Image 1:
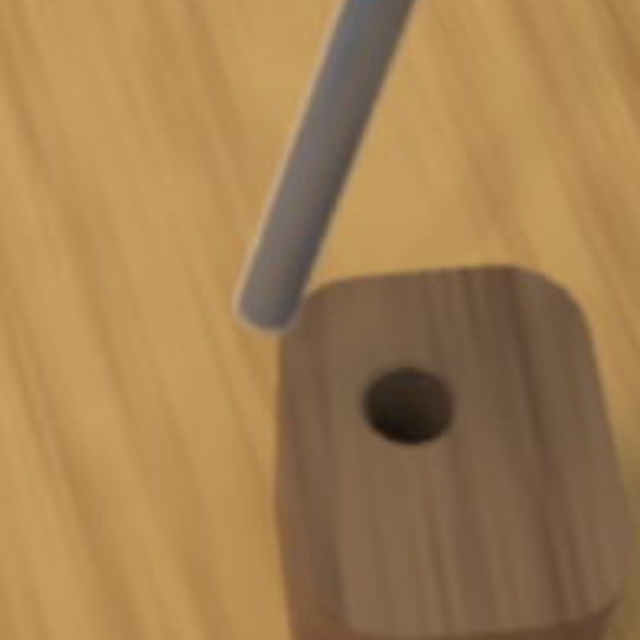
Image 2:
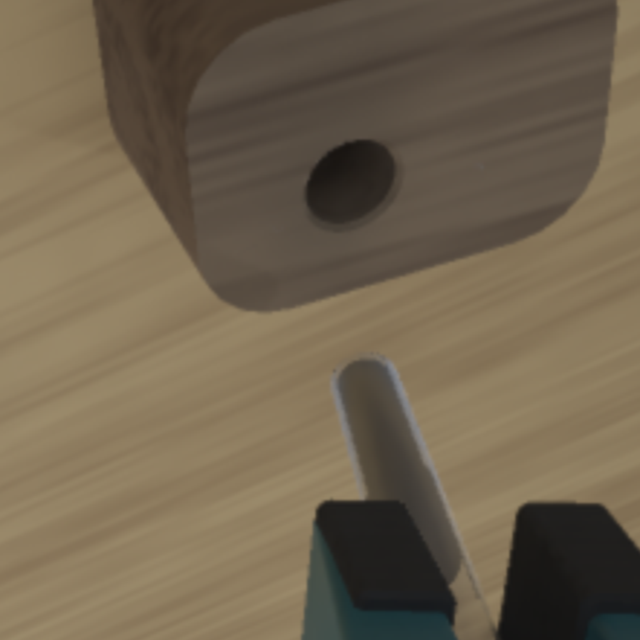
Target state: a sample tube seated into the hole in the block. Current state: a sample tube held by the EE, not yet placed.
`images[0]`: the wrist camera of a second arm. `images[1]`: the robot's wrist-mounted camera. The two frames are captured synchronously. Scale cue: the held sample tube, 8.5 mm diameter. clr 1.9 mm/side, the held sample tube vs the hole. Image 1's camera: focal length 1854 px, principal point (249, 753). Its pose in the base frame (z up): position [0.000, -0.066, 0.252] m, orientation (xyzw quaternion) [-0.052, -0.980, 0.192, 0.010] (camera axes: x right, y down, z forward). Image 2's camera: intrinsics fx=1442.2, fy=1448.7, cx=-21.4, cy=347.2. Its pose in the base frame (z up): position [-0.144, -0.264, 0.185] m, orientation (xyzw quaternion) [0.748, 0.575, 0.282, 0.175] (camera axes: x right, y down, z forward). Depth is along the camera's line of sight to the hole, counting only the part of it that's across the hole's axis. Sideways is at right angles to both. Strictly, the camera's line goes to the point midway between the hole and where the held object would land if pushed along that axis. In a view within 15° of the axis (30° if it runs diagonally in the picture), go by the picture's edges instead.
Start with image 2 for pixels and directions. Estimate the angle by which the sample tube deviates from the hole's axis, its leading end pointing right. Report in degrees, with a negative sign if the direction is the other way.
+6
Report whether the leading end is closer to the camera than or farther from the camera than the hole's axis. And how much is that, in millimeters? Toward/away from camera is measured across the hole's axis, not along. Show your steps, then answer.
Image 2: leading end at (363, 380), hole at (352, 185)
Image 1: leading end at (262, 318), hole at (410, 402)
Let g be the gap along the axis, d the offset away from image 2's camera, and s the offset to the right in image 2
s ≈ -13.7 mm
In image 2 it looks 20.1 mm out along the axis: 0.65 g + 0.76 d + 0.04 s = 20.1
In image 1 it looks 8.1 mm out along the axis: 0.55 g - 0.56 d - 0.62 s = 8.1
Solving: g = 14.4 mm, d = 14.8 mm
Final answer: 14.8 mm farther
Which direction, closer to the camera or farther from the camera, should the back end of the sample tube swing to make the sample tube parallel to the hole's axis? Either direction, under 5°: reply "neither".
farther
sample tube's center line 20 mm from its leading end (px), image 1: (311, 186)
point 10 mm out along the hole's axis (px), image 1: (416, 360)
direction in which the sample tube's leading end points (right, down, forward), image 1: [-0.29, 0.63, 0.72]
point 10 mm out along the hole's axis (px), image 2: (387, 226)
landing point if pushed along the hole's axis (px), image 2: (318, 315)
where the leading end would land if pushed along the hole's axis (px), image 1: (261, 382)
